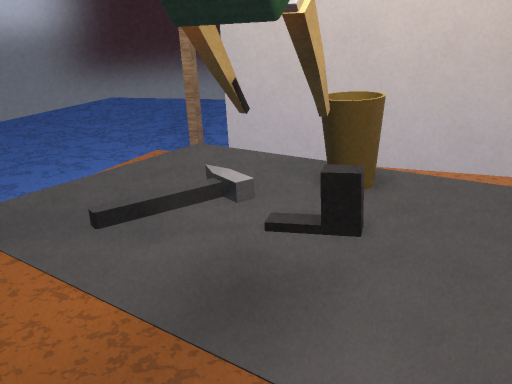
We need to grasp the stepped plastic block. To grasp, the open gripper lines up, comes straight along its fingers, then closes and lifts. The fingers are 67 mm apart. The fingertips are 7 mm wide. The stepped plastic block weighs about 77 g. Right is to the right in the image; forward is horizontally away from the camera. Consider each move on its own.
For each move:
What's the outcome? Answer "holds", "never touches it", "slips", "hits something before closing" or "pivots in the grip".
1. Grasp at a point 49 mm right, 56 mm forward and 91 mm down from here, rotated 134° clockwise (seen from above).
slips
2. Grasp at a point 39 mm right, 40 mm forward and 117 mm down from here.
slips
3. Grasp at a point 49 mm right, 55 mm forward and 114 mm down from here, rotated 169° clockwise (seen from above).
holds
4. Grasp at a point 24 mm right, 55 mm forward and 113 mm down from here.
hits something before closing
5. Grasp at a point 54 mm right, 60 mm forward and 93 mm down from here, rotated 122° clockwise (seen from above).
slips
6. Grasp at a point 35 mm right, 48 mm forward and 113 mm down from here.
hits something before closing
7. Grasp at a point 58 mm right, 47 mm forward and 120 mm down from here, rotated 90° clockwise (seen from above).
holds
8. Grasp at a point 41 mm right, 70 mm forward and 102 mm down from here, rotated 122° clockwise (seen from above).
never touches it
